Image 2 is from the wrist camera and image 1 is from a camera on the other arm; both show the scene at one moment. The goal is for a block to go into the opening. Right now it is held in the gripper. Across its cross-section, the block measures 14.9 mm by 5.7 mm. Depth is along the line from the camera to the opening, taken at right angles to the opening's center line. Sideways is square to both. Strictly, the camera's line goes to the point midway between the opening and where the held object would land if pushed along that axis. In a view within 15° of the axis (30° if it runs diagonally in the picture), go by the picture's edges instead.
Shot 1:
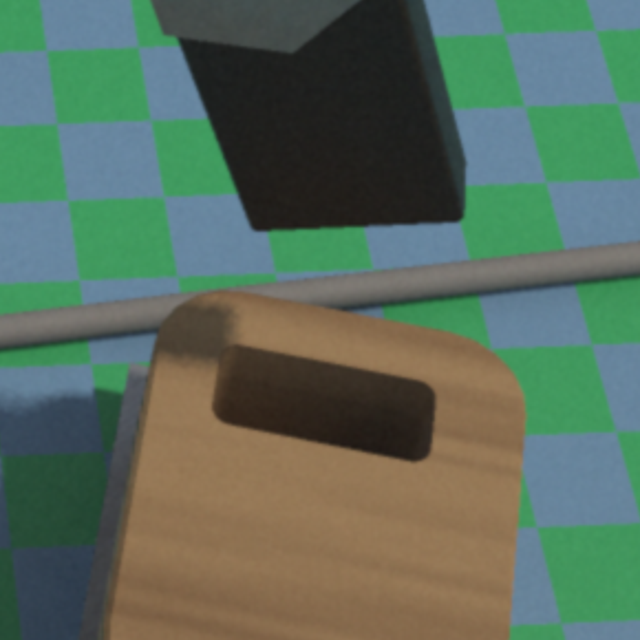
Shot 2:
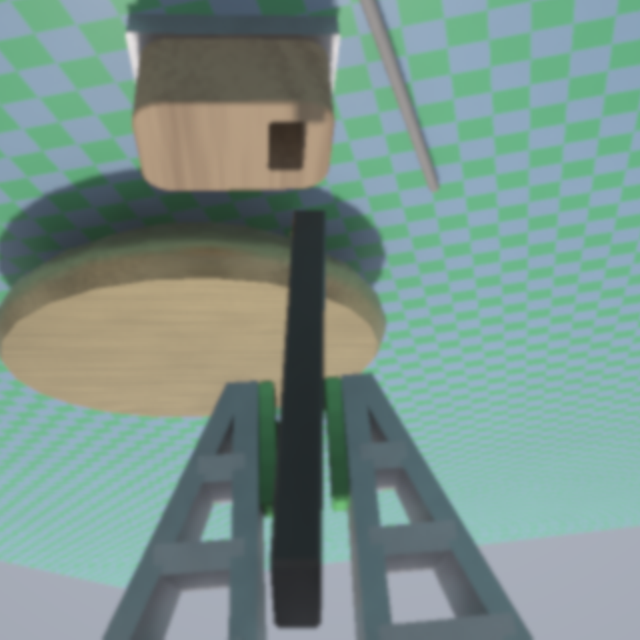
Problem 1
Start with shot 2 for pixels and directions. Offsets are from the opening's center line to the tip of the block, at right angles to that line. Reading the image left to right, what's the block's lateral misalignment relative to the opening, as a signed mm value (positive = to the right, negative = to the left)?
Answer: +3.4 mm
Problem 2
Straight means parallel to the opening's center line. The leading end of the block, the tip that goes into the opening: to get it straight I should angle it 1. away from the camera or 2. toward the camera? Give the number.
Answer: 2
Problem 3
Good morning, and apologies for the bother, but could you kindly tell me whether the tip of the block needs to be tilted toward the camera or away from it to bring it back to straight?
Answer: Toward
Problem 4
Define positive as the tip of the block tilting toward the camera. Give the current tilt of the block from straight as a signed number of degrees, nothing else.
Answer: -20
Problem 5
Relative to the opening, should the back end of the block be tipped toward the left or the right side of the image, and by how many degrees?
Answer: Toward the right side, 4 degrees
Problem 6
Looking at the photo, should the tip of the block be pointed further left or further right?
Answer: It should be pointed further left.
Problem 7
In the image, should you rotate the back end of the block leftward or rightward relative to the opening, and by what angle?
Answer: Rightward, 4°
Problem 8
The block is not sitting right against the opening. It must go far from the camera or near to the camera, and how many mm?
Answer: Far from the camera, by 1.4 mm.
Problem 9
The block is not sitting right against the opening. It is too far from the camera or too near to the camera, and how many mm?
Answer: Too near to the camera, by 1.4 mm.
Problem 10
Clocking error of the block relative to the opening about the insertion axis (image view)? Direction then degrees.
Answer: CCW 3 deg
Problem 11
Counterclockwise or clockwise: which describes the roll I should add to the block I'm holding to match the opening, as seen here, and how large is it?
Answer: Clockwise, 3°.
